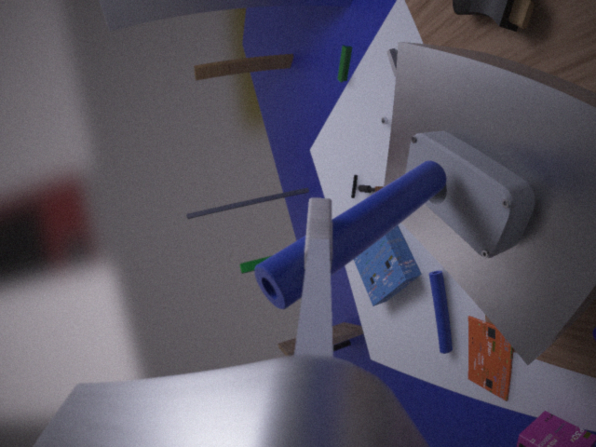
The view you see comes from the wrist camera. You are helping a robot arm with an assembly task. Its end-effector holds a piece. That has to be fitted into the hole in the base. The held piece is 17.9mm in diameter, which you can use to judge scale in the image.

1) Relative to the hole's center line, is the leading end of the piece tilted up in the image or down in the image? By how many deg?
up, 14 deg
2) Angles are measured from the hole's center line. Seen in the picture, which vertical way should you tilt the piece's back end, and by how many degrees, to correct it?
Up, 14°
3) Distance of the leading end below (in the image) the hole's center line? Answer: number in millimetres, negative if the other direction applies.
-6.0
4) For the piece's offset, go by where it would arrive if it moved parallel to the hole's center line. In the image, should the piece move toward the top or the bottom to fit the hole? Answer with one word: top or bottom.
bottom
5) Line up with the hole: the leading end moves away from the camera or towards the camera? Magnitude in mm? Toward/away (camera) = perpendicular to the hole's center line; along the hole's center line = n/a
away, 11.7 mm
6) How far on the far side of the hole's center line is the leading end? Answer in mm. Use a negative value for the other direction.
-11.7
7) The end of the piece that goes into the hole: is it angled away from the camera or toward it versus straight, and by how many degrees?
Away from the camera, 17°
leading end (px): (432, 176)
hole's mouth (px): (434, 186)
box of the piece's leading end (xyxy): [418, 160, 446, 191]
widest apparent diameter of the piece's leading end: 33 px
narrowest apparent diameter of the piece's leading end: 26 px
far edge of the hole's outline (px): (423, 188)
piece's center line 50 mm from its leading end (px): (379, 214)
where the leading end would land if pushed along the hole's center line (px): (444, 173)
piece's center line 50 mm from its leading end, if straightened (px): (353, 192)
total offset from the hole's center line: 13.1 mm
